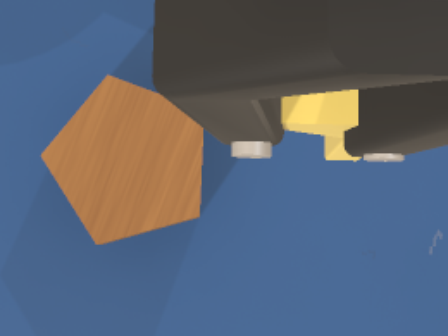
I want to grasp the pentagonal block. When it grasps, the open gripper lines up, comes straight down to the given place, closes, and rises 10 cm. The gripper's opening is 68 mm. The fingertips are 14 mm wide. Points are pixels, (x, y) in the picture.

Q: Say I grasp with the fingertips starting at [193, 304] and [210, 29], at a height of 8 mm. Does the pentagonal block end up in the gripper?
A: Yes.
